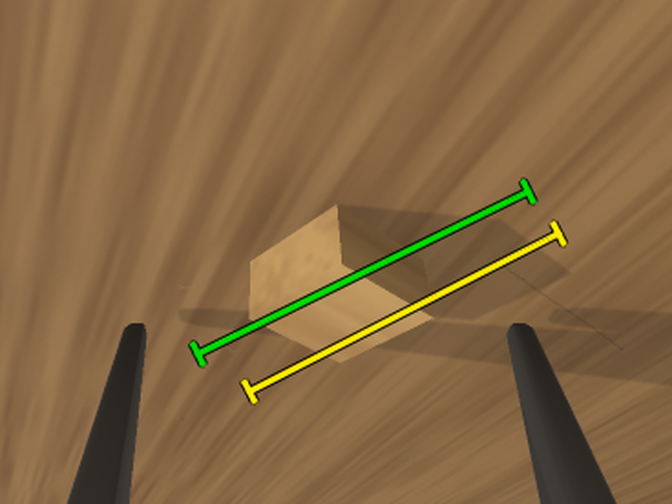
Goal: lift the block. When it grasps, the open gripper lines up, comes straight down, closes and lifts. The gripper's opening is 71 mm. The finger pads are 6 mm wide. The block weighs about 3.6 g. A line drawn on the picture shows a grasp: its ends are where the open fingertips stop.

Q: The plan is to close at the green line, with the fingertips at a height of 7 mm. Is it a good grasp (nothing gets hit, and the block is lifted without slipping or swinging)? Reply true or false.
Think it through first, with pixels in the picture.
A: Open fingertips: [197, 354] and [528, 191]
Way in: clear.
The fingers overlap it by 5 mm from their tips.
Width at the pads: 21 mm
Once gripped, the pads press on it head-on.
Weight: about 3.6 g
Center of mass: [338, 288], 2 mm horizontally from the middle of where it's gripped
The pads can hold that.
Answer: true
